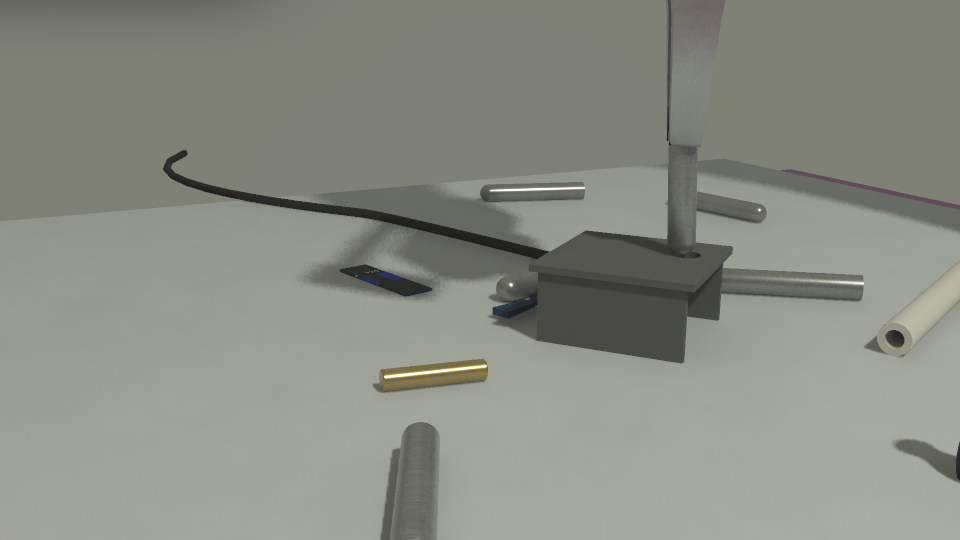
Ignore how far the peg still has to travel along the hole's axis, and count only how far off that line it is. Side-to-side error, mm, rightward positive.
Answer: -2.1 mm
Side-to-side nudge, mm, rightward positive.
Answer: 2.1 mm
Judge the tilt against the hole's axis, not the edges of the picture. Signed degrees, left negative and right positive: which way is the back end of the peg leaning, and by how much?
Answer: -2°
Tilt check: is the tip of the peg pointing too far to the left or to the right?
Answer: right
